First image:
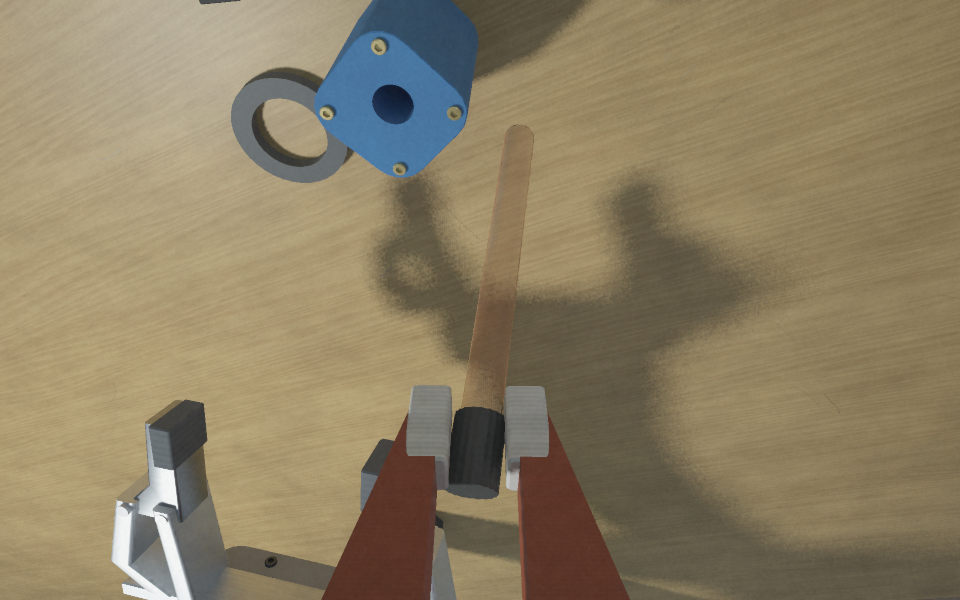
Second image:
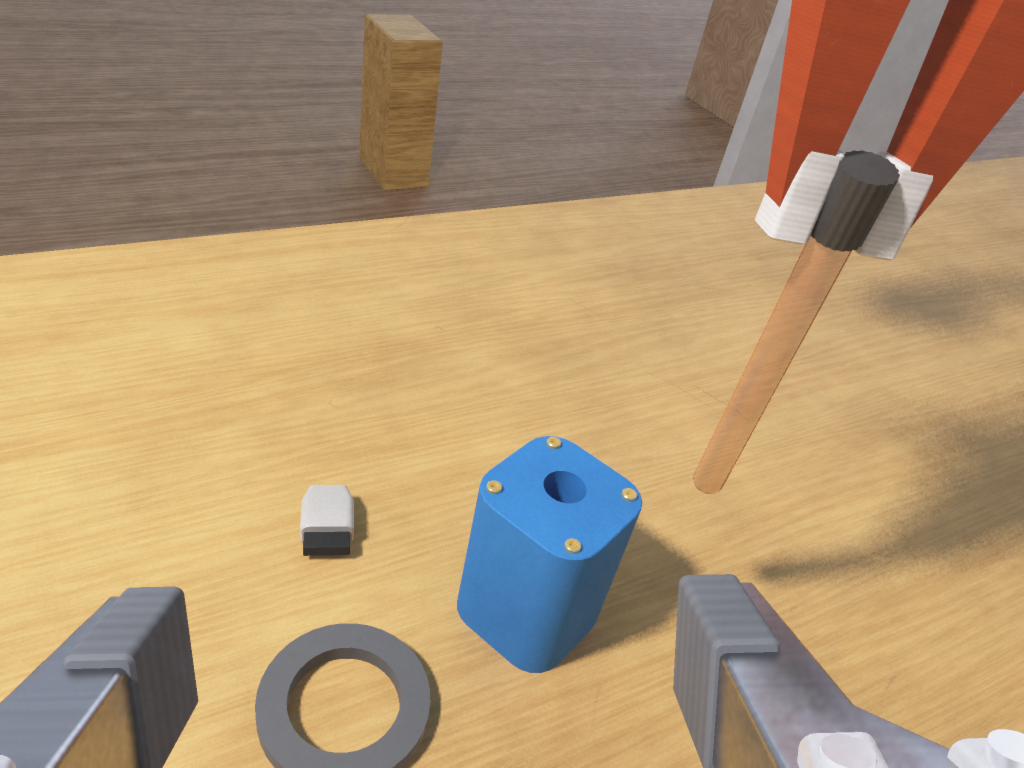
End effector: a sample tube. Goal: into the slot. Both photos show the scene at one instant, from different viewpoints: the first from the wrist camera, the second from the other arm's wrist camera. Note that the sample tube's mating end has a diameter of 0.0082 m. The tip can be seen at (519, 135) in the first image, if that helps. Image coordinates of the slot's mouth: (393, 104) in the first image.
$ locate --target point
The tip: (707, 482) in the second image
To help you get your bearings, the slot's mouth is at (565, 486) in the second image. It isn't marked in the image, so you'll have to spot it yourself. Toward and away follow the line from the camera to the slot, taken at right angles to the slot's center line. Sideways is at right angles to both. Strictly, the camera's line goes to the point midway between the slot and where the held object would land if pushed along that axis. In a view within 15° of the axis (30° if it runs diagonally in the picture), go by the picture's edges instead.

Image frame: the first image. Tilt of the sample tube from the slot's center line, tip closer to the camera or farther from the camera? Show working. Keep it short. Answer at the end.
If it were straight, the sample tube would be seen about 29° from end-on
It's seen about 39° from end-on
Its rear end leans 39 - 29 = 10° farther from the camera, so its tip points closer to the camera
=> Closer
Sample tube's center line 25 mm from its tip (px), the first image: (510, 200)
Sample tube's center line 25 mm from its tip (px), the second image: (736, 425)
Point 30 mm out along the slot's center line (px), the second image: (589, 403)
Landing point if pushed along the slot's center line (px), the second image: (696, 505)
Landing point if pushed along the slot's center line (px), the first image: (520, 119)
